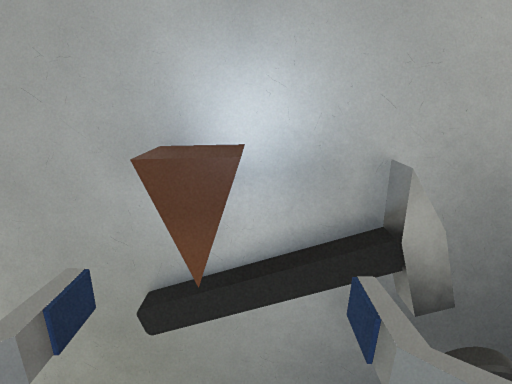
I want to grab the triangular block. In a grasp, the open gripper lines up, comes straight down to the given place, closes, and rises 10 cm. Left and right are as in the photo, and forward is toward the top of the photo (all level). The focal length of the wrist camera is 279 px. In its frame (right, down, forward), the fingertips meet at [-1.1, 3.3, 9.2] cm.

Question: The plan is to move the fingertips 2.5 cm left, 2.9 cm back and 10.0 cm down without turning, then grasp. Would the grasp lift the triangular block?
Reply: Yes.

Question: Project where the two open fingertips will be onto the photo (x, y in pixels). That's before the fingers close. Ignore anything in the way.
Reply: [145, 232] and [265, 235]

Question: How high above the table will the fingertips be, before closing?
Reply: 0.4 cm
